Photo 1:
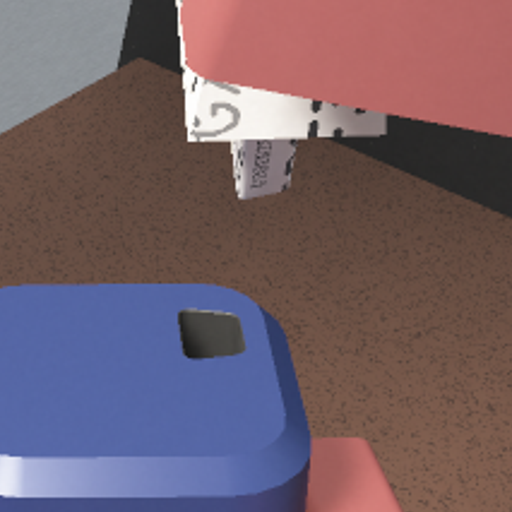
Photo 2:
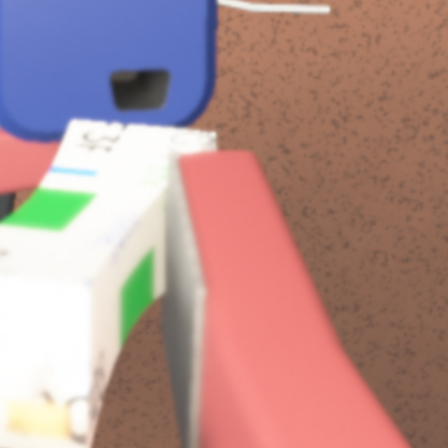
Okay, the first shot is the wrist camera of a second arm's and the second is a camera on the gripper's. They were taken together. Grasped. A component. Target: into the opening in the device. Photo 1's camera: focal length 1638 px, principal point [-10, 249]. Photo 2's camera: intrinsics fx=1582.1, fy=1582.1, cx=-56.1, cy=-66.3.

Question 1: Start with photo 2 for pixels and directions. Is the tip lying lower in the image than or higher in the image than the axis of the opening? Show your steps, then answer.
Tip at [174, 154], opening at [140, 90]
Gap along the axis ≈ 14.8 mm
Pushed straight in, it lands at [140, 115]
Its miss has a component of 24.9 px toward the bottom of the picture
Scale that way ≈ 8.51 px/mm
Offset = 24.9 / 8.51 = 2.9 mm
So: lower
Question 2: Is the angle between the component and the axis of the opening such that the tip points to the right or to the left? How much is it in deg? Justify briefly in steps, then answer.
Tip at [174, 154]
50 mm back along its center line: [20, 328]
If it were straight, that would be at [354, 357]
The difference has a component of 311.9 px to the left
At about 13.04 px/mm, that's 311.9 / 13.04 = 23.9 mm
Its tail end leans asin(23.9 / 50) = 29° that way, so its tip points to the right
So: 29° right
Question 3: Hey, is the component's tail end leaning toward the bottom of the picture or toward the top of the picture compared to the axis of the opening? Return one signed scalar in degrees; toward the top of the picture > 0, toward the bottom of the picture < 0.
1
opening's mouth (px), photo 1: [211, 333]
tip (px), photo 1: [259, 164]
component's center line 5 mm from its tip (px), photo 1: [265, 125]
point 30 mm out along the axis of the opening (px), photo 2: [217, 172]
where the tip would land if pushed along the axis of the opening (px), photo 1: [248, 332]
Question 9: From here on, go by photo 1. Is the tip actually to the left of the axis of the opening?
no
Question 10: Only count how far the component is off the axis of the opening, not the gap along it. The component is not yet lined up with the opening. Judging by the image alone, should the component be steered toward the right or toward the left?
Toward the left
